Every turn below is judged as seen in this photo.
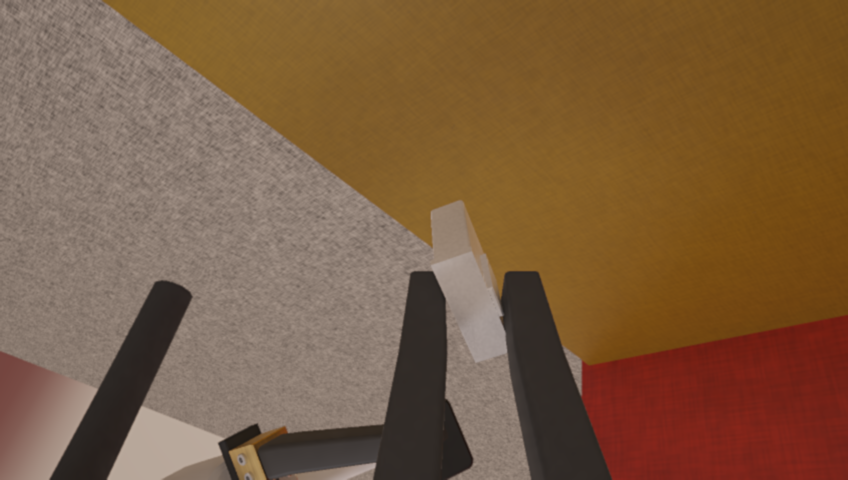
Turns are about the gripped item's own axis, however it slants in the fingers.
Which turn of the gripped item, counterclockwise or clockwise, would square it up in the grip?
clockwise
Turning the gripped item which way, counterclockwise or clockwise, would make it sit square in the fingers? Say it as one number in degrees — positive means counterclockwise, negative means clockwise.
-22
